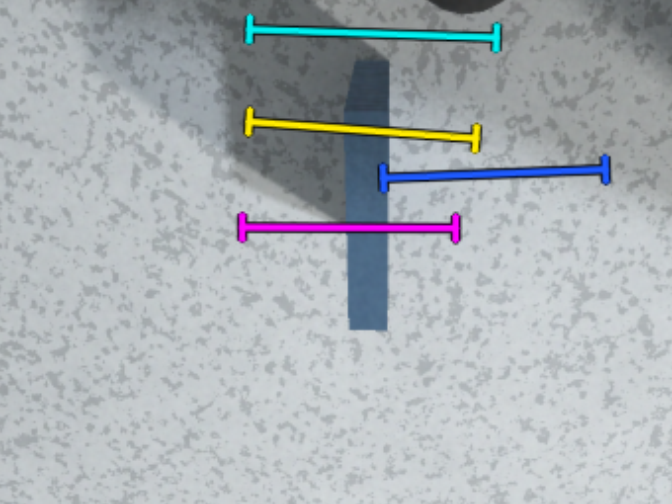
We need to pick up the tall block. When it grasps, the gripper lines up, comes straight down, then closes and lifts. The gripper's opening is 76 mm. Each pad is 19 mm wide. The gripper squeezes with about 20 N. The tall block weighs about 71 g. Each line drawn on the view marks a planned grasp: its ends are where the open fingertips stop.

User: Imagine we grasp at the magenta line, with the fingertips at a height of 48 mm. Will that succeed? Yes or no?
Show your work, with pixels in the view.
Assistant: Open fingertips: (242, 227) and (455, 228)
Way in: clear.
The fingers overlap it by 44 mm from their tips.
Width at the pads: 14 mm
Once gripped, the pads press on it head-on.
Weight: about 71 g
Center of mass: (370, 185), 14 mm horizontally from the middle of where it's gripped
The pads can hold that.
Answer: Yes
